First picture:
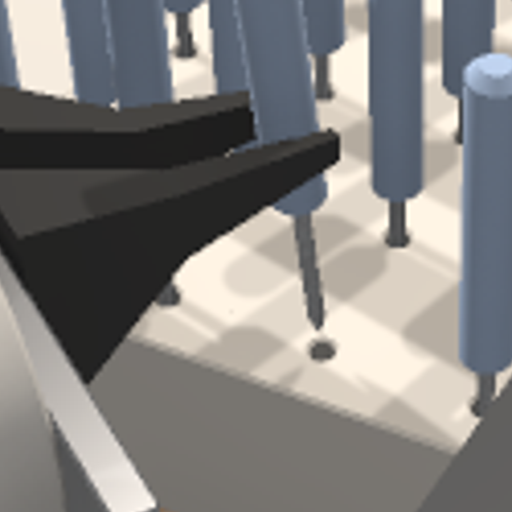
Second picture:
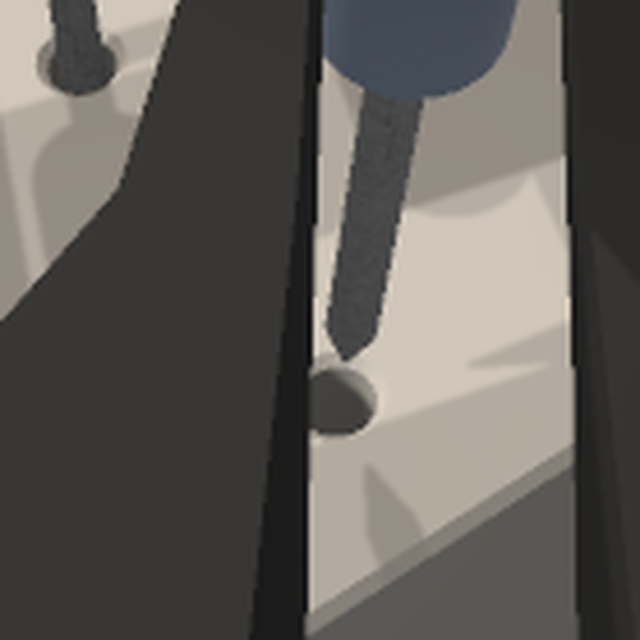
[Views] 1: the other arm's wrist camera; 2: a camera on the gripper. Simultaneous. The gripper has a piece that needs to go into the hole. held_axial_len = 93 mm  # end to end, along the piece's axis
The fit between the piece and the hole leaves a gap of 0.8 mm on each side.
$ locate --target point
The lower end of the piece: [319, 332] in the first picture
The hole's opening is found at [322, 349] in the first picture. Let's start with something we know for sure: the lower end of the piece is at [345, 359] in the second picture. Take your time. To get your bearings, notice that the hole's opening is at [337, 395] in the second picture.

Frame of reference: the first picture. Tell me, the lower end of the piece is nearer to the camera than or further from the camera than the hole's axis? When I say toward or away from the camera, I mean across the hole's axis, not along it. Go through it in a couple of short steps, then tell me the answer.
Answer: The first picture: bottom at [319, 332], hole at [322, 349]
The second picture: bottom at [345, 359], hole at [337, 395]
Let g be the gap along the axis, d the offset away from the first picture's camera, and s the offset to the right in the first picture
s ≈ -0.4 mm
In the first picture it looks 2.8 mm out along the axis: 0.68 g + 0.73 d = 2.8
In the second picture it looks 0.5 mm across the axis (right is positive): -0.86 d + 0.51 s = 0.5
Solving: g = 5.0 mm, d = -0.8 mm
=> nearer
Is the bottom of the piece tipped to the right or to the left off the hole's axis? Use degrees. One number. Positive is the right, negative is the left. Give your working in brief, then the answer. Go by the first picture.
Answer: Bottom at [319, 332]
50 mm back along its center line: [287, 129]
If it were straight, that would be at [308, 90]
The difference has a component of 21.9 px to the left
At about 7.01 px/mm, that's 21.9 / 7.01 = 3.1 mm
Its top leans asin(3.1 / 50) = 4° that way, so its bottom points to the right
=> 4
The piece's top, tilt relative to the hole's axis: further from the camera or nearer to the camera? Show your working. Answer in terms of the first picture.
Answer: If it were straight, the piece would be seen about 44° from end-on
It's seen about 35° from end-on
Its top leans 44 - 35 = 9° nearer to the camera, so its bottom points further from the camera
=> nearer
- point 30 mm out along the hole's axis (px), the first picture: [316, 213]
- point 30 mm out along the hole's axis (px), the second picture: [319, 63]
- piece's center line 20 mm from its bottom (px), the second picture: [377, 183]
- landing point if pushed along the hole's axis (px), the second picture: [348, 407]
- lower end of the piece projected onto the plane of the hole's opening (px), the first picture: [320, 353]
